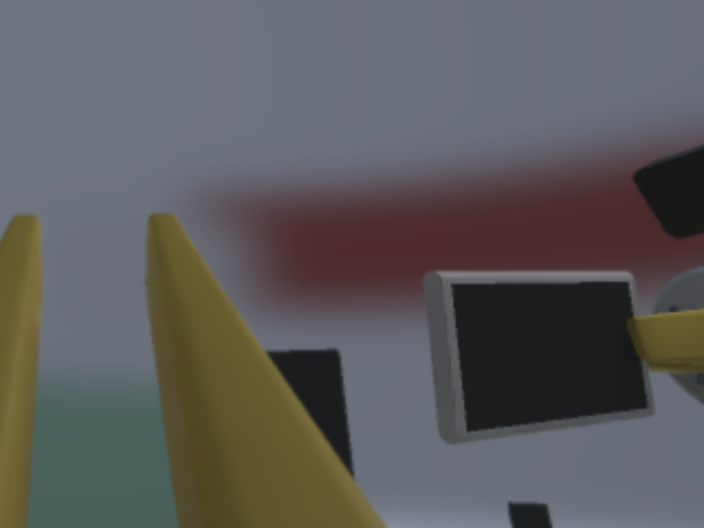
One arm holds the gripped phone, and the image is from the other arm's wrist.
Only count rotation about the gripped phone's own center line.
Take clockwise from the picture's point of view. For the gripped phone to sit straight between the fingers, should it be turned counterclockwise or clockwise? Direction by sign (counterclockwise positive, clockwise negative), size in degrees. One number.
12.8
